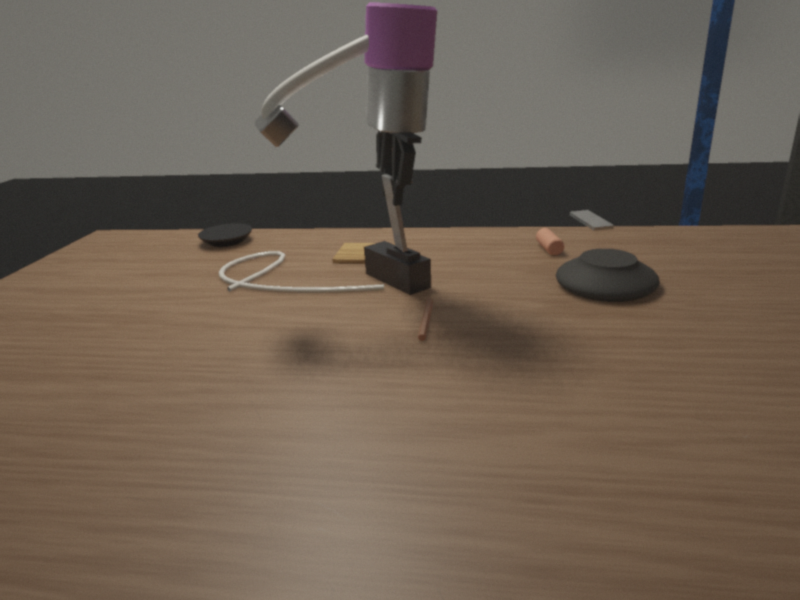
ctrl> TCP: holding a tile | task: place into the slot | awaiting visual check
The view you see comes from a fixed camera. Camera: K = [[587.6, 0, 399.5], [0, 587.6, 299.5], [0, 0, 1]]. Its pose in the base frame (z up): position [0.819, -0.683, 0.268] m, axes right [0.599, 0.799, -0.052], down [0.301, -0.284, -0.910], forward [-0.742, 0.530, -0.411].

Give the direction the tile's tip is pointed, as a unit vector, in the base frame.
[0.09, 0.09, -0.99]
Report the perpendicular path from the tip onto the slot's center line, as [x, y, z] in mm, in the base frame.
[-0.6, 2.7, 0.0]
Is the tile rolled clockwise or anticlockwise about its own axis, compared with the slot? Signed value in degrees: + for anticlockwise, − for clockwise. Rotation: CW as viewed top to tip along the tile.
-17
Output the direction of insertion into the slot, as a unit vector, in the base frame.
[0.00, 0.00, -1.00]
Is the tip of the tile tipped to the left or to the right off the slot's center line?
right
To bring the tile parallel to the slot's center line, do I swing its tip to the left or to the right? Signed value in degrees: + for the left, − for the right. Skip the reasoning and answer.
7
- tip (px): (401, 248)
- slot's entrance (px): (403, 249)
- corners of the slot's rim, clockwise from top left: (392, 247), (397, 246), (413, 252), (408, 253)
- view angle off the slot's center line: 71°
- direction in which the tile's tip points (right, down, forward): [0.17, 0.91, 0.39]
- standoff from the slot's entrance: 2.9 mm
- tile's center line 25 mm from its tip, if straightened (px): (400, 227)
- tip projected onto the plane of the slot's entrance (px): (401, 250)
